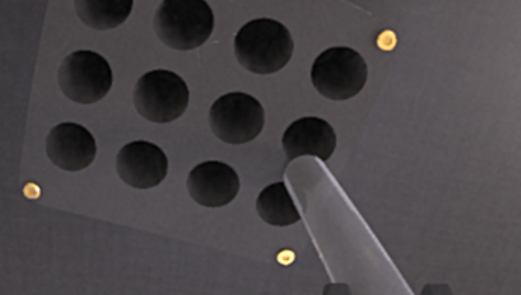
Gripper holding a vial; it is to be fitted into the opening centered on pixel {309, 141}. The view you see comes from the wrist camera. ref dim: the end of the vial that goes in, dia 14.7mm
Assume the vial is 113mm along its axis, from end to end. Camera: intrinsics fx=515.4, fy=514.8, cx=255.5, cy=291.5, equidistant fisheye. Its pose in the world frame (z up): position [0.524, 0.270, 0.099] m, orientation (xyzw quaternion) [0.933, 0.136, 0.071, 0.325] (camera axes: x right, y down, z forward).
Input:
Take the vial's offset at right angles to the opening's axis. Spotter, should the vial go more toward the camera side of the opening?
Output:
Yes
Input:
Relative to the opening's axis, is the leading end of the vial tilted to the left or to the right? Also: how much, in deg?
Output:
left, 6°
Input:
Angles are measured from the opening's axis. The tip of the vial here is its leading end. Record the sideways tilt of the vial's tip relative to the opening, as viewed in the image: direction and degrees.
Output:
Left, 6°
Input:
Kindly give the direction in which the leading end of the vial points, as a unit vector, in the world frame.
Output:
[-0.07, -0.10, -0.99]
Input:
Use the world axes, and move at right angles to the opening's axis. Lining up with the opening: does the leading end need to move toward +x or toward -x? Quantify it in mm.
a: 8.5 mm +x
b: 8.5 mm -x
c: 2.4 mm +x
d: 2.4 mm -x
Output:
d
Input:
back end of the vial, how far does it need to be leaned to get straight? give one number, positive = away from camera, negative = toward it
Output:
+2°
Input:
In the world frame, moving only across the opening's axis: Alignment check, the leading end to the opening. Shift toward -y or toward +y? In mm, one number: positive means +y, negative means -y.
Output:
11.4
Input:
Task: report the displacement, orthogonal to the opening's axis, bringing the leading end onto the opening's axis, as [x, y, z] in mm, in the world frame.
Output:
[-2.4, 11.4, 0.0]
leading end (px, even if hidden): (304, 174)
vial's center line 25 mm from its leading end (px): (323, 205)
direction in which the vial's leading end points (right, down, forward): [-0.14, -0.56, 0.82]
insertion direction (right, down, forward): [-0.04, -0.63, 0.78]
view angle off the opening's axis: 24°
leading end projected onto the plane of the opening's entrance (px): (304, 173)
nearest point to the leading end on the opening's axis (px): (309, 142)
